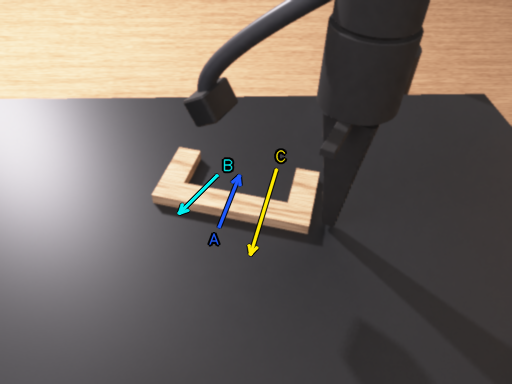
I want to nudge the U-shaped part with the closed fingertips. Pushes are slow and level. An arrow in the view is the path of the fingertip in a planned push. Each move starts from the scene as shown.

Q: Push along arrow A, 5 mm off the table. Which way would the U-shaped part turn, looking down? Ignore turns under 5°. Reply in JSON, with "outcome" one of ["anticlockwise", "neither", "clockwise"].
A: {"outcome": "clockwise"}

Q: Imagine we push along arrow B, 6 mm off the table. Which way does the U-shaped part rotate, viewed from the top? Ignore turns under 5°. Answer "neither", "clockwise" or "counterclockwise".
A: counterclockwise
